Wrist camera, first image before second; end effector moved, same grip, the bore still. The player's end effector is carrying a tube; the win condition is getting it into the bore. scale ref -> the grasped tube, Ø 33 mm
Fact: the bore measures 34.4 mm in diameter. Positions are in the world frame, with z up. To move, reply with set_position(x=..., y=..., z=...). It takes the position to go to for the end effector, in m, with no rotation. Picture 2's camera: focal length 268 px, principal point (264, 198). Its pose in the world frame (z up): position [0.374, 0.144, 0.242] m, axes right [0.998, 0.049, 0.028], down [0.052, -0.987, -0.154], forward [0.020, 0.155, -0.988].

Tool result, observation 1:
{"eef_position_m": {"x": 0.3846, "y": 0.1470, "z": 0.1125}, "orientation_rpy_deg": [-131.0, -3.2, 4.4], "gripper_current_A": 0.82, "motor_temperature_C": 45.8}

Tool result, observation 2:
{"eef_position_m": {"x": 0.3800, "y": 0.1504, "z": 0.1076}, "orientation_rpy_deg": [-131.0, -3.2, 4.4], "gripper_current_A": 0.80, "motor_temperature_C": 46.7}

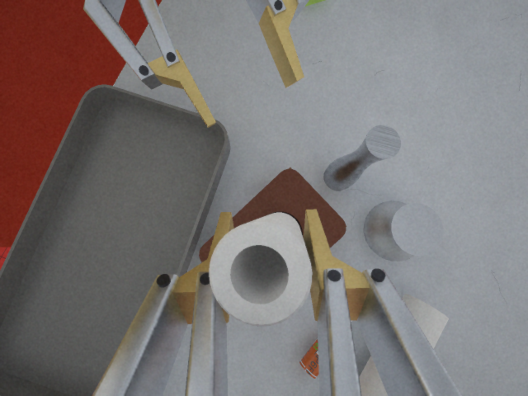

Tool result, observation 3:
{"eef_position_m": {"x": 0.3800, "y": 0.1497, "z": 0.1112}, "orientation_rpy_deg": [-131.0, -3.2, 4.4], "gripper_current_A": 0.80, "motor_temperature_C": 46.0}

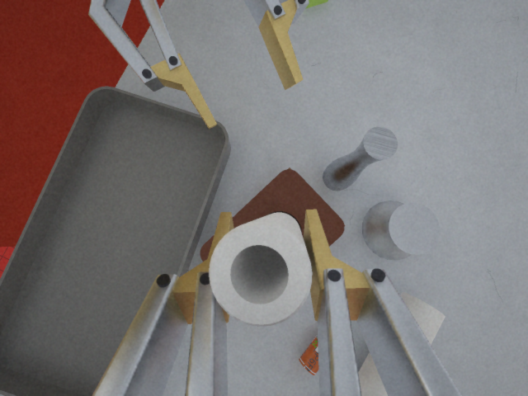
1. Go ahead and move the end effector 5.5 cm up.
set_position(x=0.3800, y=0.1497, z=0.1662)

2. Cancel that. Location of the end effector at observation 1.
{"x": 0.3846, "y": 0.1470, "z": 0.1125}

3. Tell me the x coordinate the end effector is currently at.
0.3800

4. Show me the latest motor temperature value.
46.0 C
